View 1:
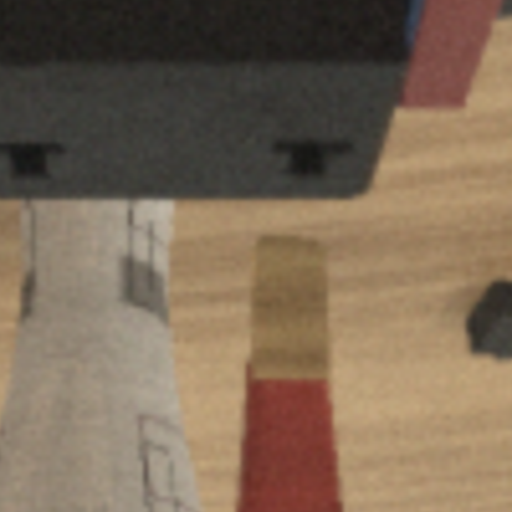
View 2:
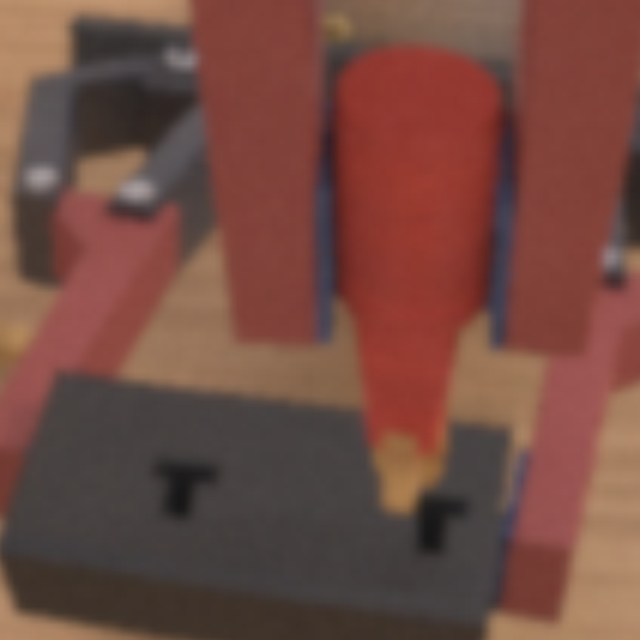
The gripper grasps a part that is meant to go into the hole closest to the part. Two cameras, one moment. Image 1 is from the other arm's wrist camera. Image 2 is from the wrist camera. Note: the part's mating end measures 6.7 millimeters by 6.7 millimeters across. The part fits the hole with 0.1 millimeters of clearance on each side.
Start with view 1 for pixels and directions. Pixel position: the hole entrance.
(308, 160)
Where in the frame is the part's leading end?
(282, 247)
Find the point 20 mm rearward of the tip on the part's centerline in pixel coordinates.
(287, 454)
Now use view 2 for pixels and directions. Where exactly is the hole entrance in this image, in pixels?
(430, 523)
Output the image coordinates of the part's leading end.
(404, 490)
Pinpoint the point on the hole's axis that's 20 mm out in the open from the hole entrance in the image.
(438, 410)
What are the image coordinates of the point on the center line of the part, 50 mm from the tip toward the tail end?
(417, 119)
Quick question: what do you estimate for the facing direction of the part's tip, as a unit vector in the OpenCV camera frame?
[0.05, 0.69, 0.73]
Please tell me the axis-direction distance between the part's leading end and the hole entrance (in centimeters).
0.8 cm
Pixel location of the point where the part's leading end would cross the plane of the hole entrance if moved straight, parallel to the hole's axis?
(402, 533)
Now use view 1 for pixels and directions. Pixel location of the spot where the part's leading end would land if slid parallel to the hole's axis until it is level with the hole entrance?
(279, 169)
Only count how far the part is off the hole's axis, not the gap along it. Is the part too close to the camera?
No.
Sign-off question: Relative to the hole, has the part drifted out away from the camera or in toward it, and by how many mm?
Out away from the camera, 1 mm
